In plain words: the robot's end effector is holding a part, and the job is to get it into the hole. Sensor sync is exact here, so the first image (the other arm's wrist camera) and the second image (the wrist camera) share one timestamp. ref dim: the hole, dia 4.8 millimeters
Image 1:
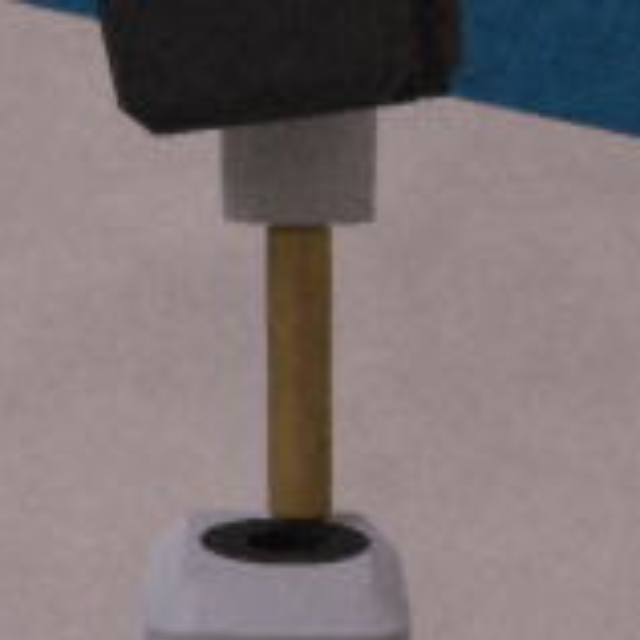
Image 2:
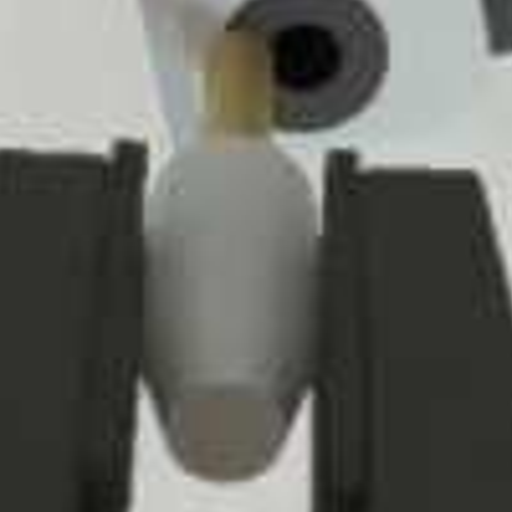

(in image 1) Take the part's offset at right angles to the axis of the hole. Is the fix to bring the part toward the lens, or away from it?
Toward the lens, 3.9 mm.
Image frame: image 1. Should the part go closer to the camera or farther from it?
Closer
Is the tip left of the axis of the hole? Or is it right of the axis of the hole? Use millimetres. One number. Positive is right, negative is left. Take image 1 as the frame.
+0.9
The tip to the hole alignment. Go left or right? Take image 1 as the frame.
Left
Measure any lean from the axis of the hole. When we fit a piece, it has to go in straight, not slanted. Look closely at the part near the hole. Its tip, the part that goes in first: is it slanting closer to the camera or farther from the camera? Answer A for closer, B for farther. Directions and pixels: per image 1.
A
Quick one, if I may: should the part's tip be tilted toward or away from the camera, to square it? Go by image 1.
Away
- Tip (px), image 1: [300, 520]
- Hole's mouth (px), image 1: [285, 541]
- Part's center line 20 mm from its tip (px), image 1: [298, 183]
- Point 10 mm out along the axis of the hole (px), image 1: [287, 375]
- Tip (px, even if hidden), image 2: [237, 56]
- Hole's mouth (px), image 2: [303, 57]
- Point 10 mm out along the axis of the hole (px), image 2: [314, 133]
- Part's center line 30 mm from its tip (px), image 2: [228, 328]
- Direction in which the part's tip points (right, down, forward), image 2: [-0.04, -0.49, 0.87]
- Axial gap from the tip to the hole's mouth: 0.2 mm
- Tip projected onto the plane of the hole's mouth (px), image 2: [237, 54]
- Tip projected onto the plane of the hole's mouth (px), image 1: [300, 524]
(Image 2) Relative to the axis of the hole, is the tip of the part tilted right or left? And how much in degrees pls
Right, 3 degrees
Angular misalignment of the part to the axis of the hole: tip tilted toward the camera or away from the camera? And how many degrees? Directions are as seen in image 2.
Toward, 1 degree
